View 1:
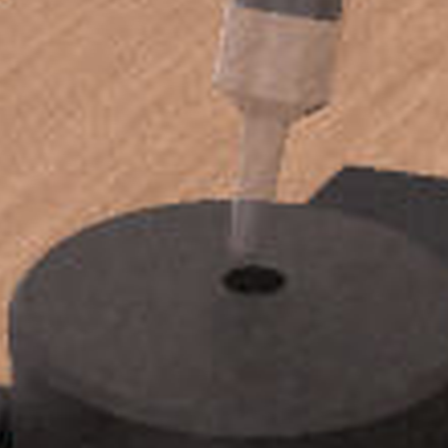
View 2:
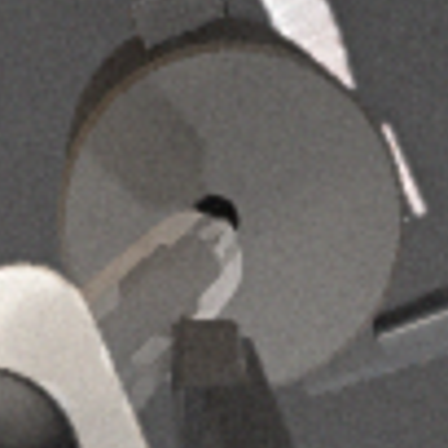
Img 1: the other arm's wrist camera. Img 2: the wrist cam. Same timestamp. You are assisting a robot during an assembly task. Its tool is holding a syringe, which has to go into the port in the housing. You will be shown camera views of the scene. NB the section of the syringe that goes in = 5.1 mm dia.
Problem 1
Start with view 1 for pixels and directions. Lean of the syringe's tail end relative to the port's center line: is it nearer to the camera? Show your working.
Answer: If it were straight, the syringe would be seen about 64° from end-on
It's seen about 78° from end-on
Its tail end leans 78 - 64 = 14° further from the camera, so its tip points nearer to the camera
Answer: no

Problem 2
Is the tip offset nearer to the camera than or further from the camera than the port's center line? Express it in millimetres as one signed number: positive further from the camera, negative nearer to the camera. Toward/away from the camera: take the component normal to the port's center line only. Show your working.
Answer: View 1: tip at [243, 254], port at [254, 280]
View 2: tip at [221, 233], port at [214, 220]
Let g be the gap along the axis, d the offset away from view 1's camera, and s the offset to the right in view 1
s ≈ -1.4 mm
In view 1 it looks 2.8 mm out along the axis: 0.89 g + 0.46 d = 2.8
In view 2 it looks 0.4 mm across the axis (right is positive): -0.99 d - 0.13 s = 0.4
Solving: g = 3.3 mm, d = -0.2 mm
Answer: -0.2

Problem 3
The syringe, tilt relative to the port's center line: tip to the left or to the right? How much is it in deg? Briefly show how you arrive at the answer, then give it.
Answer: Tip at [243, 254]
20 mm back along its center line: [274, 80]
If it were straight, that would be at [248, 87]
The difference has a component of 25.5 px to the right
At about 9.05 px/mm, that's 25.5 / 9.05 = 2.8 mm
Its tail end leans asin(2.8 / 20) = 8° that way, so its tip points to the left
Answer: left, 8°

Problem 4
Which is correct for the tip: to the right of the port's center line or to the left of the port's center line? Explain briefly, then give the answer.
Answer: Tip at [243, 254], port at [254, 280]
Gap along the axis ≈ 3.3 mm
Pushed straight in, it lands at [242, 281]
Its miss has a component of 12.0 px to the left
Scale that way ≈ 8.78 px/mm
Offset = 12.0 / 8.78 = 1.4 mm
Answer: left

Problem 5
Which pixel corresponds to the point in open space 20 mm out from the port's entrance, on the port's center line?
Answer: [260, 116]

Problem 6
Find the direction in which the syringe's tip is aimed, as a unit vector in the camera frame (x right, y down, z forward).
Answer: [-0.17, 0.98, 0.05]

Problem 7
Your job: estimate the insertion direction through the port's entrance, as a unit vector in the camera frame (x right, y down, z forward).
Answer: [-0.03, 0.96, 0.29]

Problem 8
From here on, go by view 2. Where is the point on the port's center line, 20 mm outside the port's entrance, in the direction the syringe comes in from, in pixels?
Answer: [224, 254]

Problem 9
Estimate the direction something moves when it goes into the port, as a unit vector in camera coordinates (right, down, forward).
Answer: [-0.01, -0.02, 1.00]

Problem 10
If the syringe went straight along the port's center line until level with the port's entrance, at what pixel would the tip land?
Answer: [219, 227]
